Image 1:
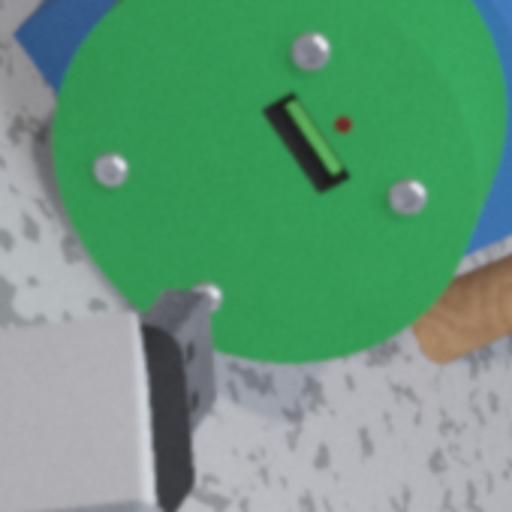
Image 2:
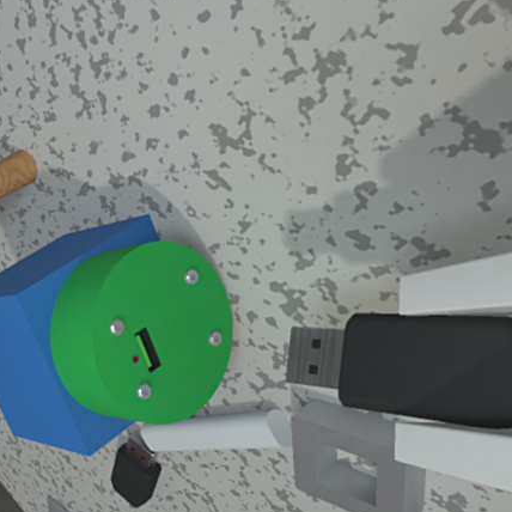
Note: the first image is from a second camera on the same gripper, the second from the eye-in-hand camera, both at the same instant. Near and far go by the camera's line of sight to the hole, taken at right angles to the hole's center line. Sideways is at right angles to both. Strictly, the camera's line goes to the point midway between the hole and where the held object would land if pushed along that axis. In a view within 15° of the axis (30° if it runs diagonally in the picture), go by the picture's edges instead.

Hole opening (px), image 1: [306, 144]
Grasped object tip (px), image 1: [191, 344]
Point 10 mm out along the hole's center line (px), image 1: [282, 186]
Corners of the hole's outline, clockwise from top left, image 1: [259, 109], [293, 90], [352, 178], [319, 195]
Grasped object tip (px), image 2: [294, 354]
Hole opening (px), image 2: [147, 350]
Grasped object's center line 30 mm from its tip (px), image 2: [468, 370]
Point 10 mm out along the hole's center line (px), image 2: [176, 350]
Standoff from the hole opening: 42 mm
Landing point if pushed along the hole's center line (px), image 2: [147, 350]
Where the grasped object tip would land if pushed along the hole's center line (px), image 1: [307, 143]
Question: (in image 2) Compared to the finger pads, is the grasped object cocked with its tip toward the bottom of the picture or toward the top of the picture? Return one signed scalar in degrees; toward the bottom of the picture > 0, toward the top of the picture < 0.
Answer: -4.5
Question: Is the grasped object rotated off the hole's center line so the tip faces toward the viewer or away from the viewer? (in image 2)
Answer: Toward
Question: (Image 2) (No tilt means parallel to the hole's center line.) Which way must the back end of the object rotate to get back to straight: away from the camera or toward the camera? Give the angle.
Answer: Toward the camera, 2.4°
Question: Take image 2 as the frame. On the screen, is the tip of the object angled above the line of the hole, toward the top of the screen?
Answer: Yes
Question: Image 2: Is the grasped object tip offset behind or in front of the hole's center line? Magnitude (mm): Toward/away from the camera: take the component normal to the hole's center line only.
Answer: 0 mm
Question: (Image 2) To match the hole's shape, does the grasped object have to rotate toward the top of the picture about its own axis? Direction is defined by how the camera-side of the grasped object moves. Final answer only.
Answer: No
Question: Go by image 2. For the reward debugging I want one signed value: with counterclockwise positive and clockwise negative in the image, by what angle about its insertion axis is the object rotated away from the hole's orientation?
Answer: -30.8°
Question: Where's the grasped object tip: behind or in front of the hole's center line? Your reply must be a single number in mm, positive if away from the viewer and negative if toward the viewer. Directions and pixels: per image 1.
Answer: 0
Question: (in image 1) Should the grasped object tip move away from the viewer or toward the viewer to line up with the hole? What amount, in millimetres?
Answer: 0 mm
